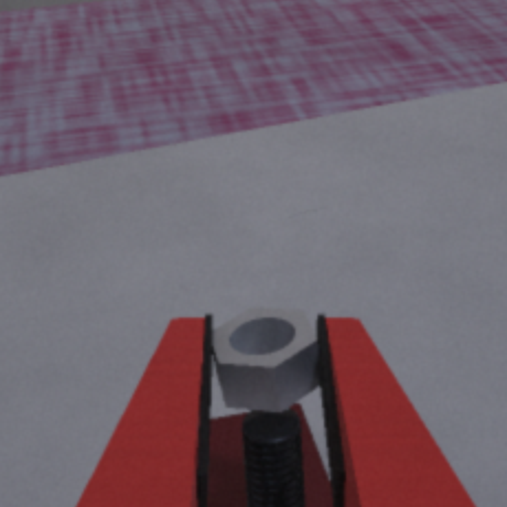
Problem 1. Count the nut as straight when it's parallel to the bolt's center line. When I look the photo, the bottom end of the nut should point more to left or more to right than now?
left
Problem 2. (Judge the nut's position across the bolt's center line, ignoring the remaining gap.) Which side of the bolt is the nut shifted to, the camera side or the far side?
The far side, 1 mm.
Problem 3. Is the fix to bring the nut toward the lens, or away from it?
Toward the lens, 1 mm.
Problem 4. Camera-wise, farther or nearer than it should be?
Farther
